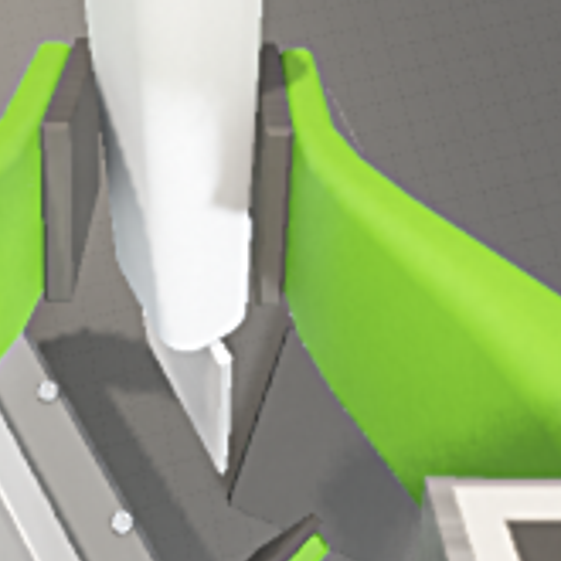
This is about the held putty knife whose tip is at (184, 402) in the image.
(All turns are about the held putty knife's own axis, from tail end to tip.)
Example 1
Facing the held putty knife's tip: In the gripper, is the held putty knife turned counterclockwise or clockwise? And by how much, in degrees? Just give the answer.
Clockwise, 31°
